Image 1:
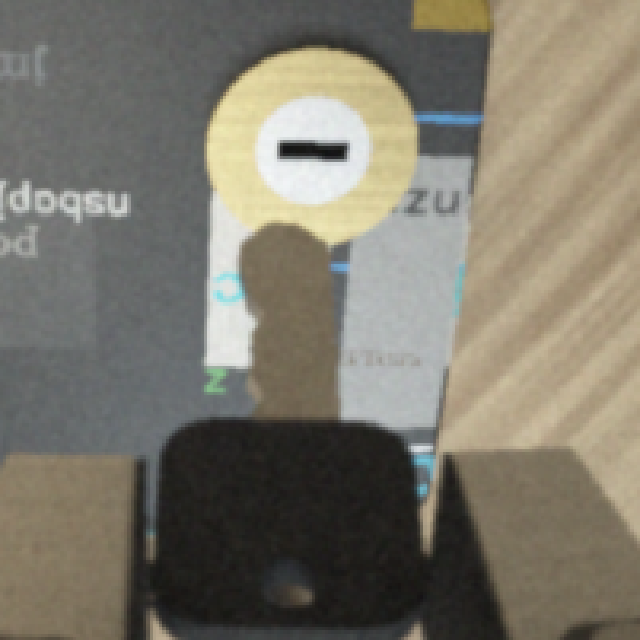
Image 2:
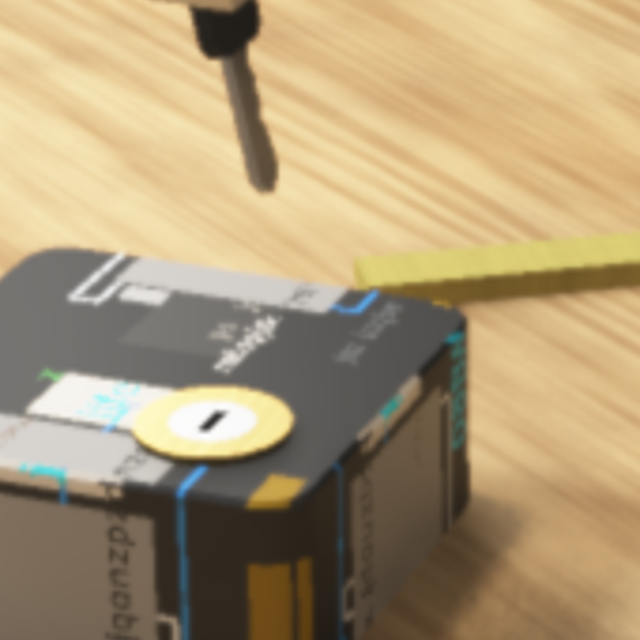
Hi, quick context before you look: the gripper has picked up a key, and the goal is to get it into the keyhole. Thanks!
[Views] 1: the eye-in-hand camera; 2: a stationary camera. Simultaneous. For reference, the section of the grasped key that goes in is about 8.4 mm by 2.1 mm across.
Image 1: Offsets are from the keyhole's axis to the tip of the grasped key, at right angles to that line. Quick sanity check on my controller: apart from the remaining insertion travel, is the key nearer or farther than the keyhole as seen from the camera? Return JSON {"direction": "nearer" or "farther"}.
{"direction": "nearer"}

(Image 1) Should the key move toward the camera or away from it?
away

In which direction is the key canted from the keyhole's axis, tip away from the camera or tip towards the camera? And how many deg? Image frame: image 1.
towards, 12°

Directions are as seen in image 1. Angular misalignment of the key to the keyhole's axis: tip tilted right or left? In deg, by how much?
right, 6°
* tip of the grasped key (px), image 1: (282, 230)
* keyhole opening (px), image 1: (313, 151)
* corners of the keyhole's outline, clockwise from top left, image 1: (277, 139), (350, 141), (348, 162), (276, 160)
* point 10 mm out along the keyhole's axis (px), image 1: (321, 182)
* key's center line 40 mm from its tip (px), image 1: (288, 592)
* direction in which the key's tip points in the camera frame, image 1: [0.05, -0.58, 0.81]
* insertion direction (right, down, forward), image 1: [0.00, -0.38, 0.93]
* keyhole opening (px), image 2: (212, 421)
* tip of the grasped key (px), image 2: (268, 191)
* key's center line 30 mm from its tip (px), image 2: (227, 19)
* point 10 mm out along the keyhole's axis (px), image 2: (210, 368)
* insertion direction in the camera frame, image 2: [-0.03, 0.91, 0.42]
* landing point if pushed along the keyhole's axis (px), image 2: (274, 410)
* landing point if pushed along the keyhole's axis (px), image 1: (257, 88)

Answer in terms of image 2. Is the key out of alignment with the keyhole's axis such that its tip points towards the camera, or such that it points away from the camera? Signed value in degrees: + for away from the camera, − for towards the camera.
-8

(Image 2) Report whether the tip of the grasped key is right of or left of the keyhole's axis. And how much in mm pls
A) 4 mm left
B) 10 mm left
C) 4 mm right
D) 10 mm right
D

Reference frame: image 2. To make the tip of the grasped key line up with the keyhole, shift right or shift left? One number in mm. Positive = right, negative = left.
-10
